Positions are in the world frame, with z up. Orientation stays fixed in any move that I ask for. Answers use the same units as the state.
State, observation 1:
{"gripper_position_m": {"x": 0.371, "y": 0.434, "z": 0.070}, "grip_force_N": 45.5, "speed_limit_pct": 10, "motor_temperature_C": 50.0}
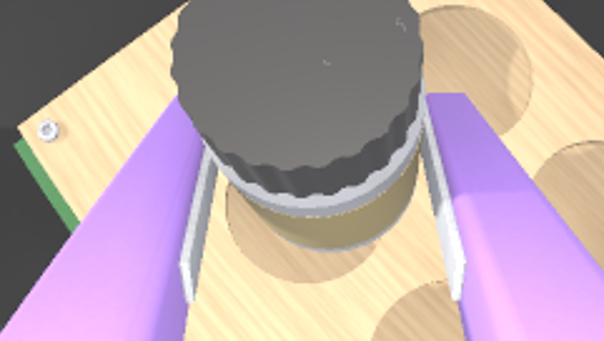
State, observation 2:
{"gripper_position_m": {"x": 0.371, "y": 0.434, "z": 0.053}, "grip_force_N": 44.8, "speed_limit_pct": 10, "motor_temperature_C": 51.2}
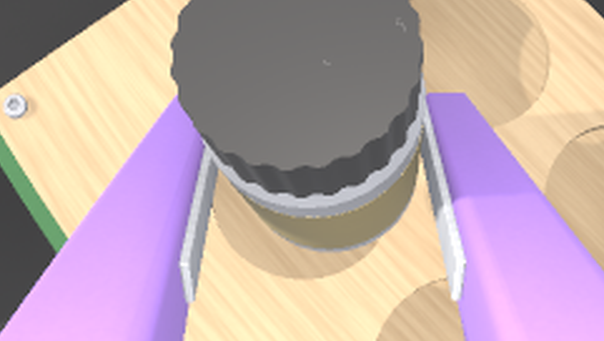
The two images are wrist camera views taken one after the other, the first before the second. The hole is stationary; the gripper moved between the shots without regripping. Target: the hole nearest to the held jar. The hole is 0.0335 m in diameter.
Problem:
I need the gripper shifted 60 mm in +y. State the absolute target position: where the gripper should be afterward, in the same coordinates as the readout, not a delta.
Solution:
{"x": 0.371, "y": 0.494, "z": 0.053}
